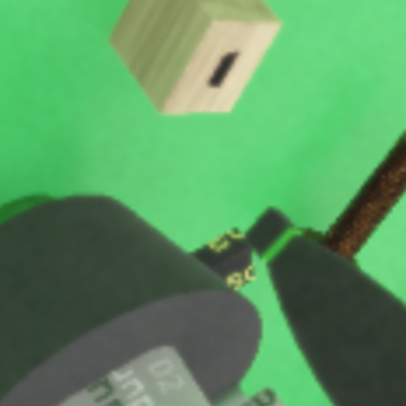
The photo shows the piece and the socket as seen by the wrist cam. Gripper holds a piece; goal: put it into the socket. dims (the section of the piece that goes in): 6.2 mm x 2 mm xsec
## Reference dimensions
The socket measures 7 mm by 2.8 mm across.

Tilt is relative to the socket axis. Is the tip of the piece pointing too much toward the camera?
No
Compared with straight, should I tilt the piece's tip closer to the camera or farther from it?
Closer to the camera.
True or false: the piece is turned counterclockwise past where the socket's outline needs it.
False
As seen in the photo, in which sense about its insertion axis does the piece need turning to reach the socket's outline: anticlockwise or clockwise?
anticlockwise
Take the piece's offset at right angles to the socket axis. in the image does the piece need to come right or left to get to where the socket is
right
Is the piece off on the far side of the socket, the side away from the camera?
No
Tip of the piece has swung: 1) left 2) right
1
